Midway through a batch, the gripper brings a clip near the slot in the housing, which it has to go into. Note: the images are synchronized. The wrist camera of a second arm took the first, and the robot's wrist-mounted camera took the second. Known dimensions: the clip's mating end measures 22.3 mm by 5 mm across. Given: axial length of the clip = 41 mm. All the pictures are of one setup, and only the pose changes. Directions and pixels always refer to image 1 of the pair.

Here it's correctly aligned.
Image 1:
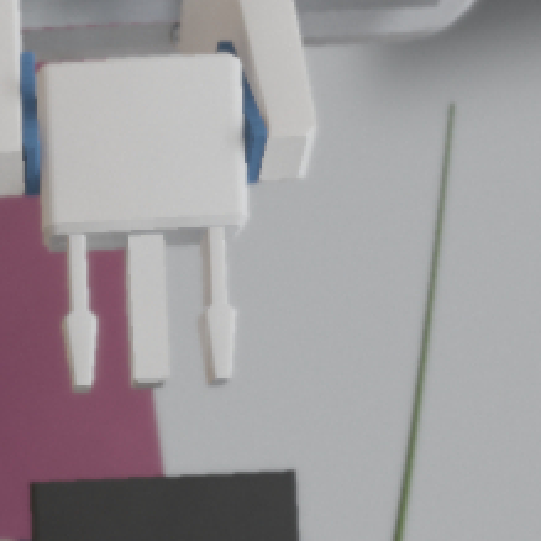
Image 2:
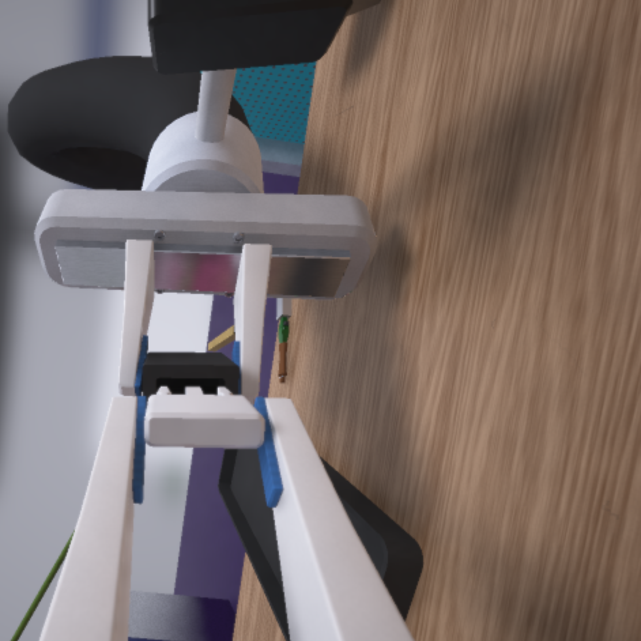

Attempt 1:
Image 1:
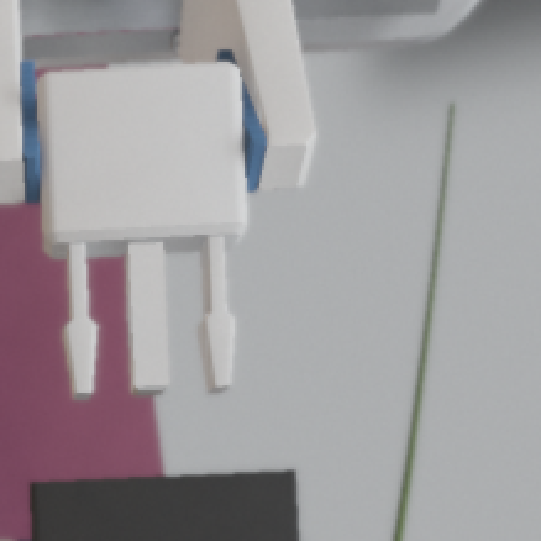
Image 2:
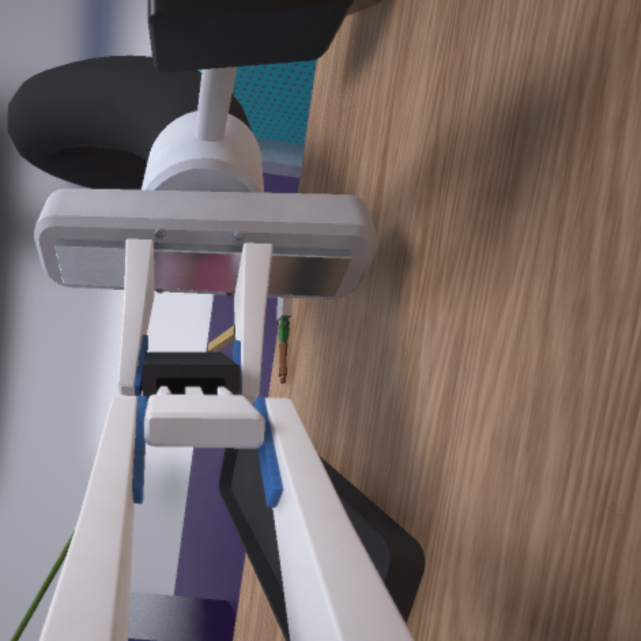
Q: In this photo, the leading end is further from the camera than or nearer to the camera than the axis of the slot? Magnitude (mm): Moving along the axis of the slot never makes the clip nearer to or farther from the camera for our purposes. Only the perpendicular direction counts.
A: 0.4 mm further
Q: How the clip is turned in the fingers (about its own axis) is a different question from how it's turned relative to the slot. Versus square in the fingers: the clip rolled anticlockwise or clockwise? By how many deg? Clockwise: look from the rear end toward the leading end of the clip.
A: 0°
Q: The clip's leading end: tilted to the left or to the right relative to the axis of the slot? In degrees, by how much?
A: 0°
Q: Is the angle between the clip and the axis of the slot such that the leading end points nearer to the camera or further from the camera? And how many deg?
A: 0°
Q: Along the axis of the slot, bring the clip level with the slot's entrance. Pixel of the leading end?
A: [154, 481]

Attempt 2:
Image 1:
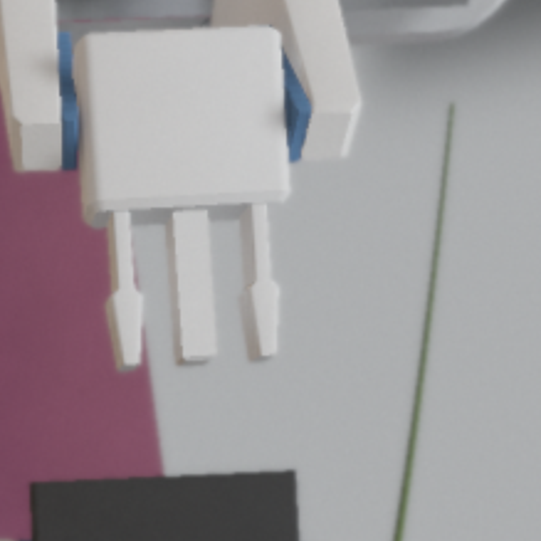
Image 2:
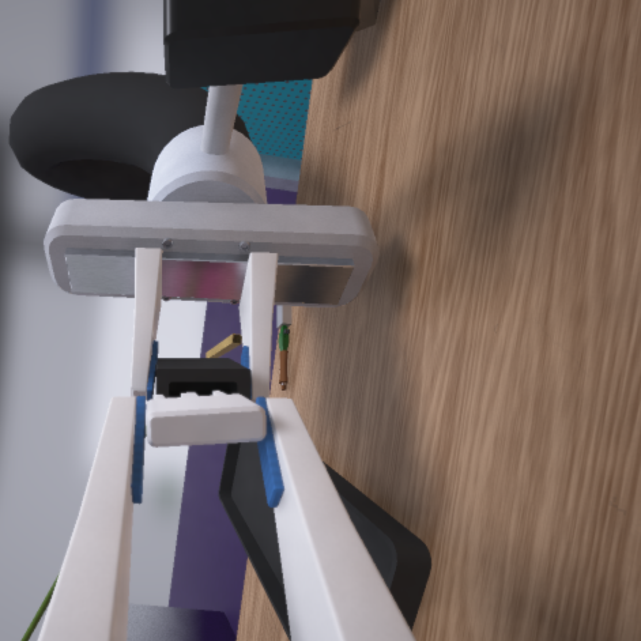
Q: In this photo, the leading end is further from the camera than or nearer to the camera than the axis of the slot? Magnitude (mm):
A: 1.6 mm further
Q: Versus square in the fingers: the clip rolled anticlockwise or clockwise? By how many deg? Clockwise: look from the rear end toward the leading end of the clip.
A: 4° anticlockwise
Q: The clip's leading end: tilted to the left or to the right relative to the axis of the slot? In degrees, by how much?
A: 1° right
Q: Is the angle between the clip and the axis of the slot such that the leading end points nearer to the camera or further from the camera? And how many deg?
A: 3° further
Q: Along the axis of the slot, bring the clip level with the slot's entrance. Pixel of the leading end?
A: [201, 479]

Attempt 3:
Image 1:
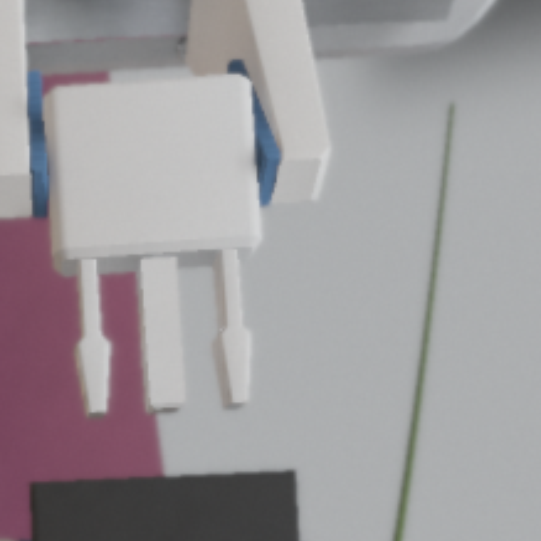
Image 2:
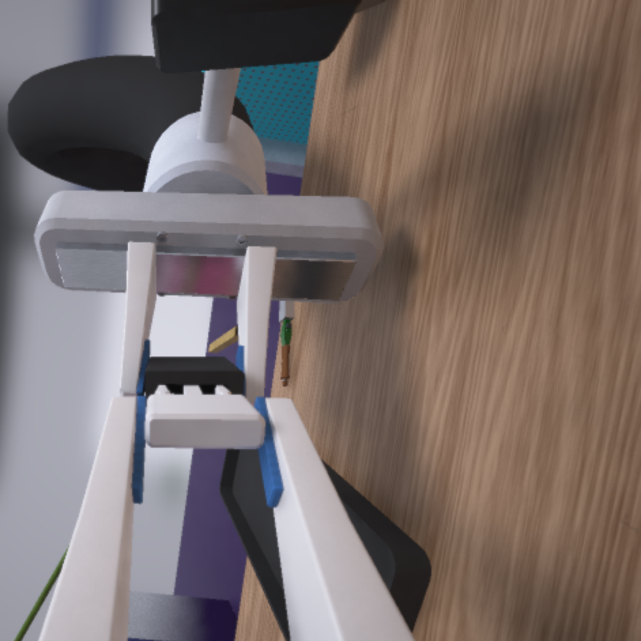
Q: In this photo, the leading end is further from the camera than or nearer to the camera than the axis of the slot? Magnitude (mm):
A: 1.6 mm nearer
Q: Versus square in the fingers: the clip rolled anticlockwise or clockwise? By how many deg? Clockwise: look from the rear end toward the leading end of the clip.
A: 0°
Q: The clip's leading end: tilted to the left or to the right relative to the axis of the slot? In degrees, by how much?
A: 1° right
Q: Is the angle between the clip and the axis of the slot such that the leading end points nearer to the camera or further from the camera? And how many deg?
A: 1° nearer
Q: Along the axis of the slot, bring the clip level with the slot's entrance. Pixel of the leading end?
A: [168, 479]
